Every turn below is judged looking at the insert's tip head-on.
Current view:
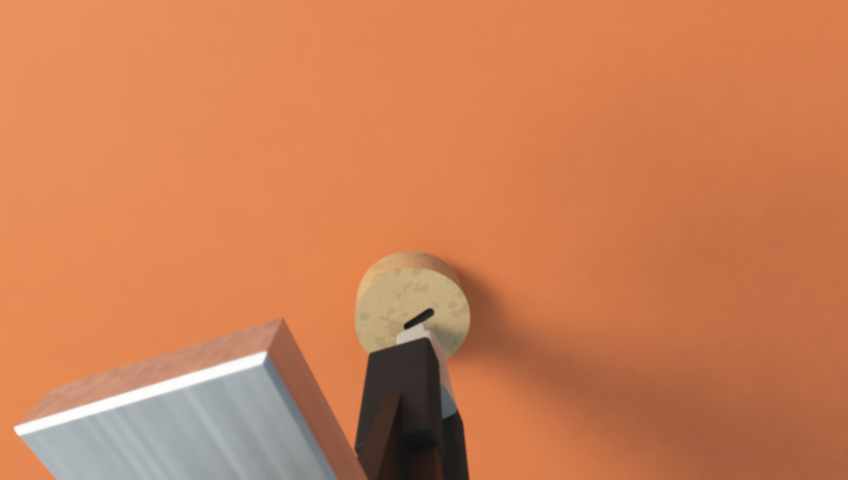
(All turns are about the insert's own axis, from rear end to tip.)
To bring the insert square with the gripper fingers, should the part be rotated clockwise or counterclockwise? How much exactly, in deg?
counterclockwise, 8°
